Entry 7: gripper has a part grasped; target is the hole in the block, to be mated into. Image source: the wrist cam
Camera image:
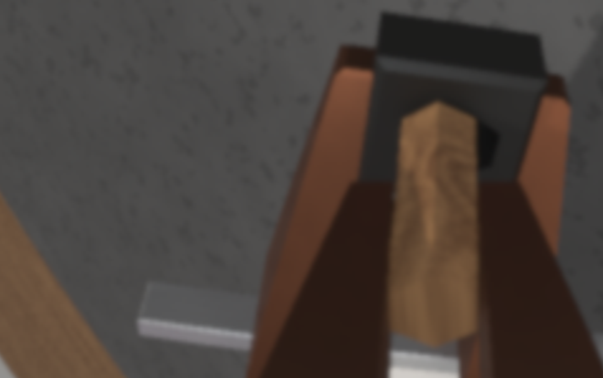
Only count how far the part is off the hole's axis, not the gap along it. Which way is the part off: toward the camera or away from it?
Toward the camera, 3.9 mm.
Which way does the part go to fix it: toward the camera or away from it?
Away from the camera, 3.9 mm.
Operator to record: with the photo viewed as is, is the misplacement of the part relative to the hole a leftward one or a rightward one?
Leftward
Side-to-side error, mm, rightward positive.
-3.5 mm
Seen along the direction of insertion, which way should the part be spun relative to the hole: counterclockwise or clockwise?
It should be spun clockwise.
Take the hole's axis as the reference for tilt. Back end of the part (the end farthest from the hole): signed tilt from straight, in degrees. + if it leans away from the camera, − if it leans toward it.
-3°
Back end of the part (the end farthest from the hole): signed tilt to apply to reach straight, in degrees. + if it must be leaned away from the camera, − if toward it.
3°
